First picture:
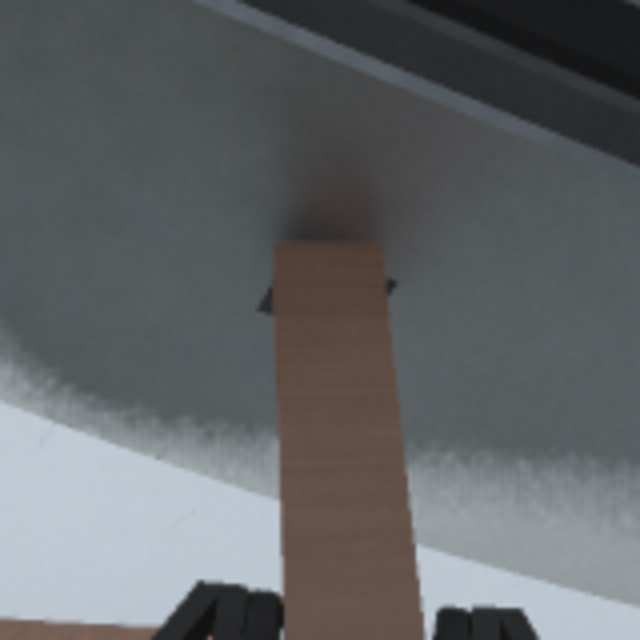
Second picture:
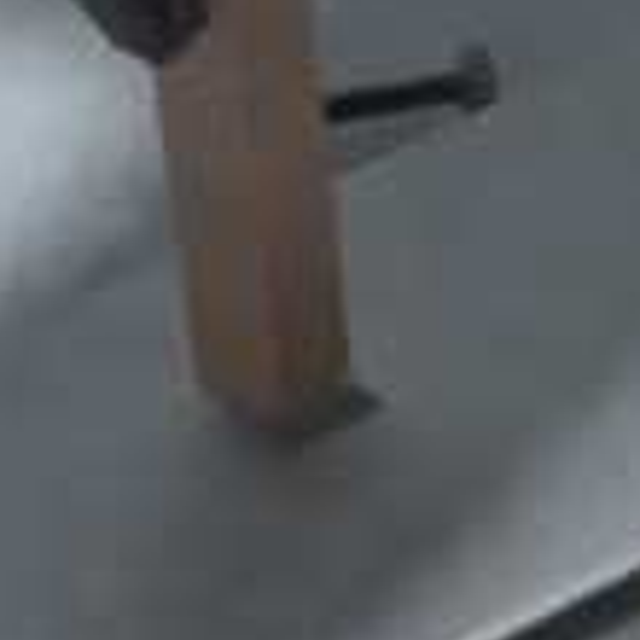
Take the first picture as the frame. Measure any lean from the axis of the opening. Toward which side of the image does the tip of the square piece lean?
Left
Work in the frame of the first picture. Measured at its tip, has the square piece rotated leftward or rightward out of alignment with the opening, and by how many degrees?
Leftward, 8°
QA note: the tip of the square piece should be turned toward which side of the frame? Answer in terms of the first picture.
Right
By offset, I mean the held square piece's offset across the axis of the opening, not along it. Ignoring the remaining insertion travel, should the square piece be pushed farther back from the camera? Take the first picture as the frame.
Yes.
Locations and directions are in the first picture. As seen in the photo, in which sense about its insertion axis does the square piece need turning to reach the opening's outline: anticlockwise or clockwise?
clockwise
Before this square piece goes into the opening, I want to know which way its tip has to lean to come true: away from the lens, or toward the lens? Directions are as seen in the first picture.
Toward the lens
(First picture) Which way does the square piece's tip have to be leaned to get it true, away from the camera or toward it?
Toward
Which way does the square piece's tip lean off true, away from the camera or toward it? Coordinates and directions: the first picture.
Away
